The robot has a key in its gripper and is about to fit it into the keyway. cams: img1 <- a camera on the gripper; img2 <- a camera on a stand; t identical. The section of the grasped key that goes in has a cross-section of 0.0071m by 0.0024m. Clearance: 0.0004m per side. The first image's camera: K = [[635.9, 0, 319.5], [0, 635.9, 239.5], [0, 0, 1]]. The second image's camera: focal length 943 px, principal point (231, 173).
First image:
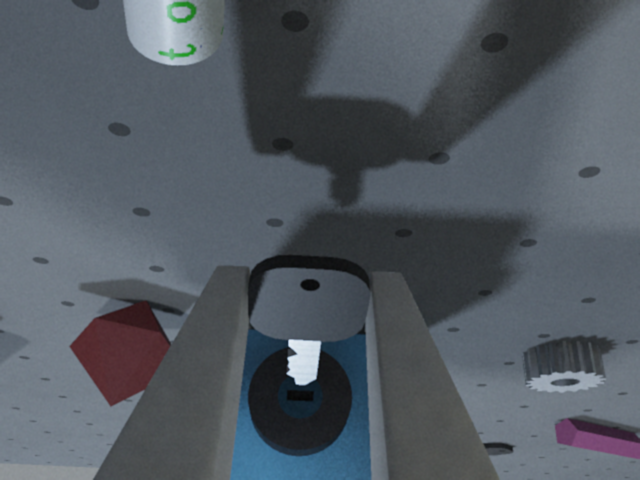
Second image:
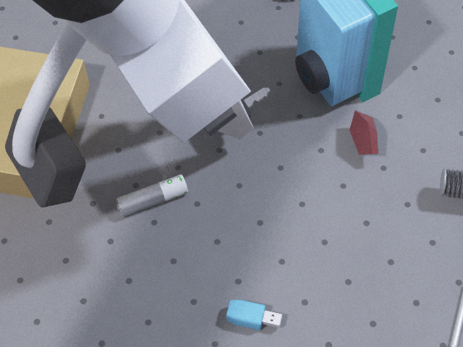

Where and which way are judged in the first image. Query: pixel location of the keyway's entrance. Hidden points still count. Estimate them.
(300, 395)

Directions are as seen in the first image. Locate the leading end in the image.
(300, 380)

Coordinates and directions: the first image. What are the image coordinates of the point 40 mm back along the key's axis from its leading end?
(310, 278)

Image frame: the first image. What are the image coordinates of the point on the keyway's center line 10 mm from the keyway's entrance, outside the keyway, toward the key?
(300, 386)

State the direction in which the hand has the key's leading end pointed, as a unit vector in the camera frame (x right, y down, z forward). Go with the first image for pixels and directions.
[-0.07, 0.67, 0.74]

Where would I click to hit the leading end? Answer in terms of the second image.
(269, 89)

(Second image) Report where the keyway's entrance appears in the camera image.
(306, 75)

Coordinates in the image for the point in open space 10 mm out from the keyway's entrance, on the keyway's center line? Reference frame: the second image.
(294, 80)

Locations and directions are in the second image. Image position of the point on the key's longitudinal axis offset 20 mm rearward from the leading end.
(246, 104)

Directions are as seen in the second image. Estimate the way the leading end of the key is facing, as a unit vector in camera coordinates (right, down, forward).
[0.85, -0.53, 0.00]

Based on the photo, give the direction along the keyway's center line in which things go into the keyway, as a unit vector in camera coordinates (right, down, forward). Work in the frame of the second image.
[0.87, -0.44, 0.23]

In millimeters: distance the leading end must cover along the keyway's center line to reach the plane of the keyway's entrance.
31.3 mm

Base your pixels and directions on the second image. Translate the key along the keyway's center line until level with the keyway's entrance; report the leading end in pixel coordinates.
(306, 71)

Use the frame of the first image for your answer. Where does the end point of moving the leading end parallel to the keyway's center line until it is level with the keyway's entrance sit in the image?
(298, 409)

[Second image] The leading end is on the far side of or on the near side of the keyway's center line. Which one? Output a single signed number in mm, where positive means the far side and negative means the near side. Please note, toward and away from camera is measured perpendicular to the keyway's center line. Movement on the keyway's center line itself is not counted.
-3.7

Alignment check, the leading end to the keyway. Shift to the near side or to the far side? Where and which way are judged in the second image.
far side

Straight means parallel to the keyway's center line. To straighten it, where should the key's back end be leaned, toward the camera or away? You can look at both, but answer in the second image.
It should be leaned toward the camera.

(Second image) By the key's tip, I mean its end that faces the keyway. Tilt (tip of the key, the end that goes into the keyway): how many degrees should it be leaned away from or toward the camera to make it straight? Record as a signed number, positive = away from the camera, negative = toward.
13.1°

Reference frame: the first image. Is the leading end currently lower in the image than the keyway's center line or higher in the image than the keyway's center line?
lower
